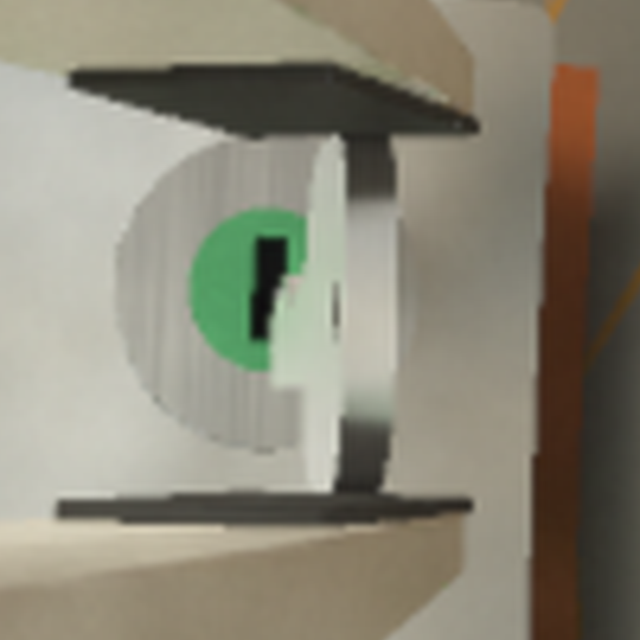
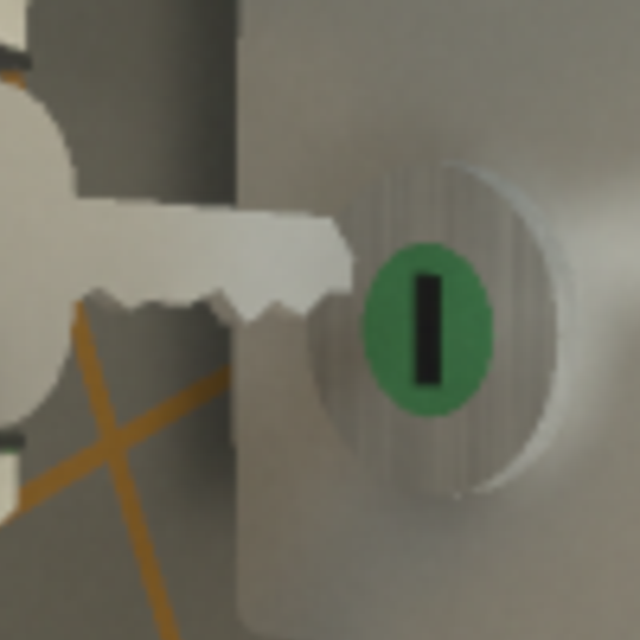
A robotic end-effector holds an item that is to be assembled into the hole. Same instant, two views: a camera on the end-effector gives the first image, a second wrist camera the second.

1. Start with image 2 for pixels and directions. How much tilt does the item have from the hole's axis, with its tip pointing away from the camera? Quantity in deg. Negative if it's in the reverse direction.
+2.6

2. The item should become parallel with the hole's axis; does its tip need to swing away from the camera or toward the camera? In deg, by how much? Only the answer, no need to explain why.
2.6 deg toward

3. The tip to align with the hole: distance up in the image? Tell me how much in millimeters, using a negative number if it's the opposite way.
-5

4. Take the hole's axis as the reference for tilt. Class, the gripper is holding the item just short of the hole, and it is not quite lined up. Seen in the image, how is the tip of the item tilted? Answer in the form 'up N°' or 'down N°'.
down 3.2°
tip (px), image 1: (284, 335)
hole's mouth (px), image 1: (268, 289)
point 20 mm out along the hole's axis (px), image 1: (301, 264)
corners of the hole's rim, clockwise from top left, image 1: (254, 234), (289, 237), (282, 344), (248, 342)
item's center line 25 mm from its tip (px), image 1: (316, 325)
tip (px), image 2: (341, 274)
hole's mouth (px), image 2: (426, 330)
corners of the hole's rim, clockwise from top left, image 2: (413, 272), (441, 274), (441, 388), (412, 386)
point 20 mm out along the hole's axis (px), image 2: (261, 340)
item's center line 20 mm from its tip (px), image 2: (171, 265)
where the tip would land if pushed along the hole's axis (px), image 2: (425, 271)
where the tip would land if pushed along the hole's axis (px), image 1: (268, 345)

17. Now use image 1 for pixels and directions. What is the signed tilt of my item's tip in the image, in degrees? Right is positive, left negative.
2.4°

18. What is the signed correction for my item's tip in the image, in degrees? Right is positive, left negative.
-2.4°
